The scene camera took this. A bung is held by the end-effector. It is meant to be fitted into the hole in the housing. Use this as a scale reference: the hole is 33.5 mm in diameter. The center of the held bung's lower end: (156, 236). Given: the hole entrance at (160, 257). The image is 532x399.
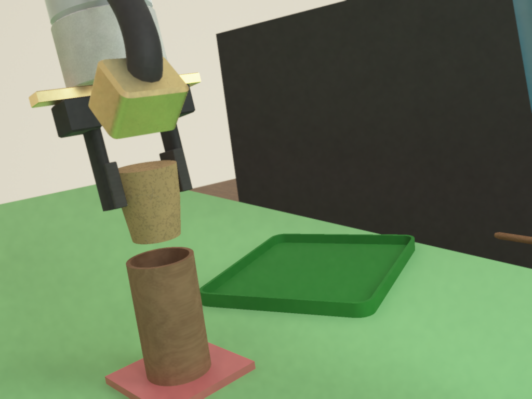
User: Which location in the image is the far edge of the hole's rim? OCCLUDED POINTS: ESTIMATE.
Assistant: (158, 249)

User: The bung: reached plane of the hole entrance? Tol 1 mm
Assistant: No

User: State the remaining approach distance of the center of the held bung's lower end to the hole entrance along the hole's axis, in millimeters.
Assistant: 12 mm

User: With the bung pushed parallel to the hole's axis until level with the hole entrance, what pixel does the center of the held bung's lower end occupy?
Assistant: (160, 257)

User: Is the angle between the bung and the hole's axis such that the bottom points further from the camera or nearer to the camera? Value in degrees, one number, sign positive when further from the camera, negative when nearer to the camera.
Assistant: 0

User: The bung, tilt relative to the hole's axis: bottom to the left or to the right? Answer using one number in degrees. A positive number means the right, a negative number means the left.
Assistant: 0
